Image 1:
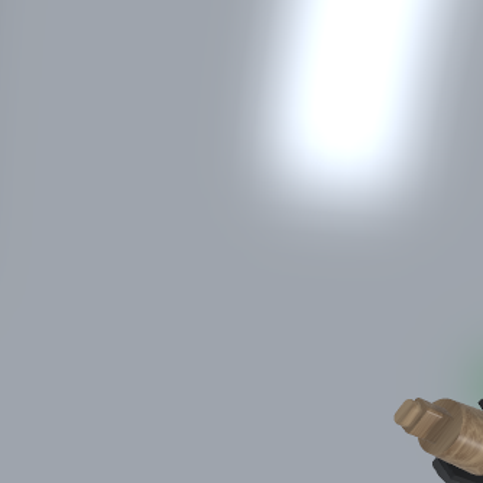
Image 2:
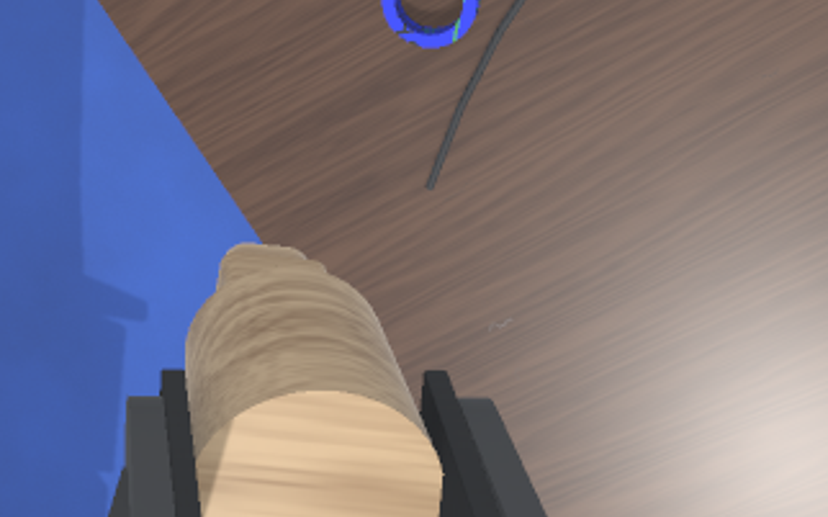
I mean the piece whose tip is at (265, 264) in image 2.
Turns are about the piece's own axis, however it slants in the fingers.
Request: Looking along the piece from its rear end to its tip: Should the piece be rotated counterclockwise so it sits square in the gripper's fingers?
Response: yes
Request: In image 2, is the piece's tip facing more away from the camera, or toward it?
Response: away
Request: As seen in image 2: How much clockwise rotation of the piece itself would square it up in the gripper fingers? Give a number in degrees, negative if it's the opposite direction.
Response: -6
